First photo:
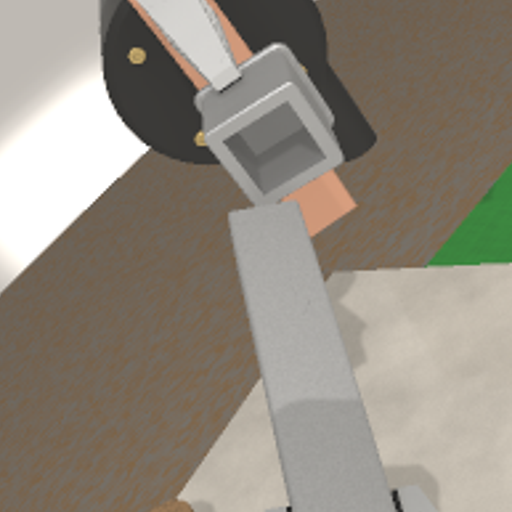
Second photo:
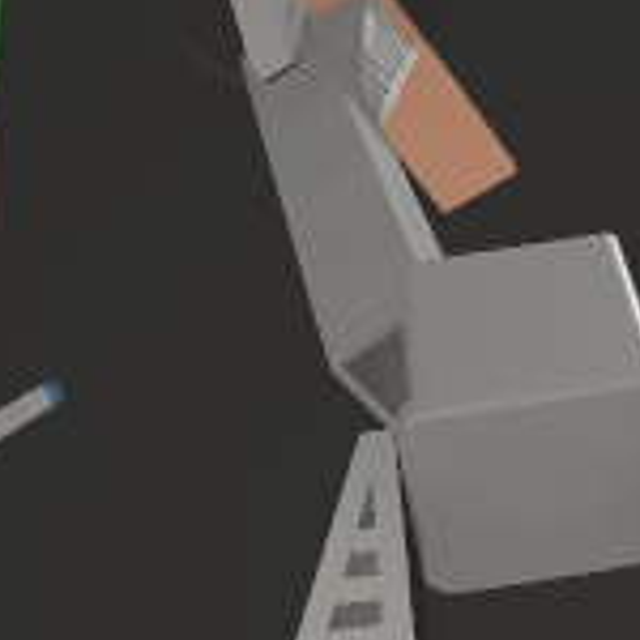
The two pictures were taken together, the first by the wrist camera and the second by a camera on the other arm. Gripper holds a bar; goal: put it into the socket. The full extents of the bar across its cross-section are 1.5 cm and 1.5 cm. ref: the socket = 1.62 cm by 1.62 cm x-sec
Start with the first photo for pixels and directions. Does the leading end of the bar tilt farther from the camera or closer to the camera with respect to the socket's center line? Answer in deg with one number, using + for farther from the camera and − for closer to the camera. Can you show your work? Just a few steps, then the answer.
Leading end at (266, 232)
50 mm back along its center line: (317, 422)
If it were straight, that would be at (295, 394)
The difference has a component of 34.9 px farther from the camera
At about 4.18 px/mm, that's 34.9 / 4.18 = 8.3 mm
Its back end leans asin(8.3 / 50) = 10° that way, so its leading end points closer to the camera
=> -10
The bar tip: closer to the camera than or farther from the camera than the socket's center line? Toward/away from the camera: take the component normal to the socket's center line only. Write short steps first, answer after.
The first photo: leading end at (266, 232), socket at (275, 149)
The second photo: leading end at (414, 367), socket at (515, 330)
Let g be the gap along the axis, d the offset away from the first photo's camera, and s the offset to the right in the first photo
s ≈ -5.6 mm
In the first photo it looks 16.8 mm out along the axis: 0.44 g + 0.9 d + 0.03 s = 16.8
In the second photo it looks -1.7 mm out along the axis: 0.66 g - 0.22 d + 0.72 s = -1.7
Solving: g = 8.4 mm, d = 14.7 mm
=> farther
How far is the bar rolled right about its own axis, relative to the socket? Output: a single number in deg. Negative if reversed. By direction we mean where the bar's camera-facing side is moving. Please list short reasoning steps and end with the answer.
Across its leading end, its midline runs from (232, 239) to (300, 225)
Matched to the socket, that would run from (237, 249) to (296, 215)
So it's rolled about 25° right
=> 25
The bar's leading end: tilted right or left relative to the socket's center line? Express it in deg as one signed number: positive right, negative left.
-3
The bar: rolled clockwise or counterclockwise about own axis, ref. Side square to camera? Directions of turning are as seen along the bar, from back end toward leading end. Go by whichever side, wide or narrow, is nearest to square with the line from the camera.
clockwise
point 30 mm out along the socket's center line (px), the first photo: (293, 220)
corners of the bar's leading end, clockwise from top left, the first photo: (227, 212), (298, 198), (303, 251), (236, 264)
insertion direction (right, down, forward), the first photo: [-0.08, -0.63, 0.77]
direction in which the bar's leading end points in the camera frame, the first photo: [-0.16, -0.74, 0.65]
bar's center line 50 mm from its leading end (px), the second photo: (334, 161)
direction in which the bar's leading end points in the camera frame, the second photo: [0.22, 0.46, -0.86]
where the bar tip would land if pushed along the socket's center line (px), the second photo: (420, 417)
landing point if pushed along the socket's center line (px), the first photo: (262, 212)
